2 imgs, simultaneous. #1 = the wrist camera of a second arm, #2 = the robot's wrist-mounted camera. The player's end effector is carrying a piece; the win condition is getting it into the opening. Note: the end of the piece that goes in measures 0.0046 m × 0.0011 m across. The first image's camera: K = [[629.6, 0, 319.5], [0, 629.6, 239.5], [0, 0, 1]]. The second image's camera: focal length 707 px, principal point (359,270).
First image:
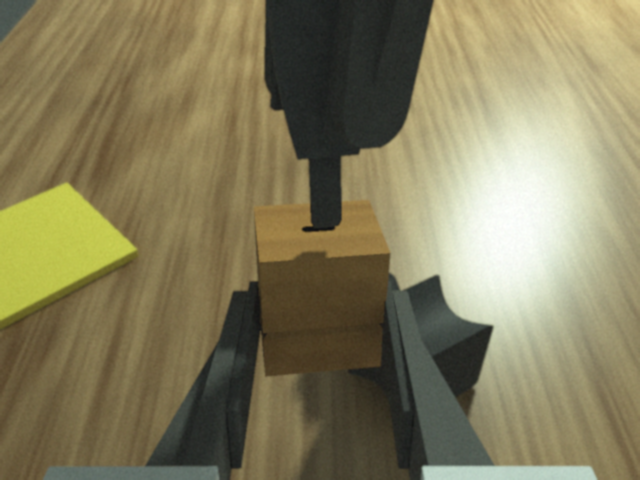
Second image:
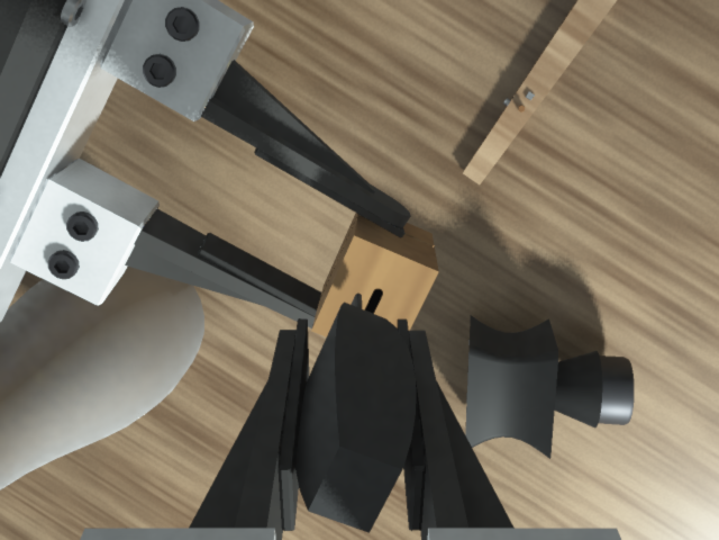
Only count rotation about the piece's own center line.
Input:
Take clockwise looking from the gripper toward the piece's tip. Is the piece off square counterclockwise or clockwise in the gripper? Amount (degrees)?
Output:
23° clockwise
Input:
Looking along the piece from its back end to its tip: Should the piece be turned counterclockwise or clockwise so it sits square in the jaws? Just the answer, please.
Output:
counterclockwise
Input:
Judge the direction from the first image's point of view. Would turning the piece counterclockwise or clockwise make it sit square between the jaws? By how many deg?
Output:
23° counterclockwise
